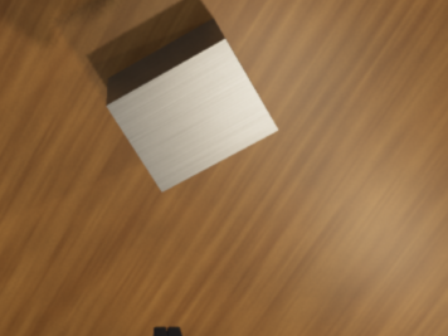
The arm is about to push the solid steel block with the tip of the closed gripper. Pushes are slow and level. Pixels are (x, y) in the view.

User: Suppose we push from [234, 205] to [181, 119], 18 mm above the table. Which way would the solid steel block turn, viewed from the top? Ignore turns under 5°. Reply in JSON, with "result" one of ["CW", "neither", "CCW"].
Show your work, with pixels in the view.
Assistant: In the view, it goes mostly up.
The center of mass is at [188, 102].
The push's line passes left of the center of mass.
Pushing up, left of the center of mass, turns it clockwise.
Answer: {"result": "CW"}
